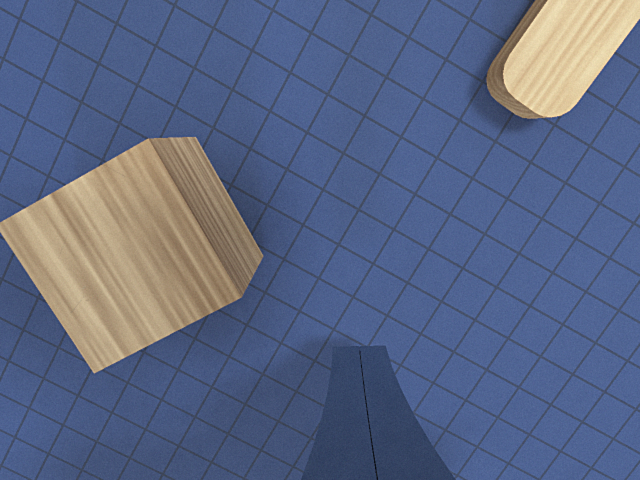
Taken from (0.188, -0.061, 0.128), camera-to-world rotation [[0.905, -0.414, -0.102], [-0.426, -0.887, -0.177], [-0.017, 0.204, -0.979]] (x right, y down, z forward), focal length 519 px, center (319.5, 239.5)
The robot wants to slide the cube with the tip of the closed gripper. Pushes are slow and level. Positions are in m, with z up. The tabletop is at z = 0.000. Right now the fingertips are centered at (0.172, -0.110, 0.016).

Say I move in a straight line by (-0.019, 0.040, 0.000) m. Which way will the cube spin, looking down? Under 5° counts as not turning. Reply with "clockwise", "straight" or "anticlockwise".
anticlockwise

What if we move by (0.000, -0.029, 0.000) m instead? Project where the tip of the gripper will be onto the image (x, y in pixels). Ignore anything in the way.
(409, 462)

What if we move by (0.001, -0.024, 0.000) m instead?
(403, 444)

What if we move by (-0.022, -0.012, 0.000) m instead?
(296, 439)

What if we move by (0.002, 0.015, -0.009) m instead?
(336, 287)
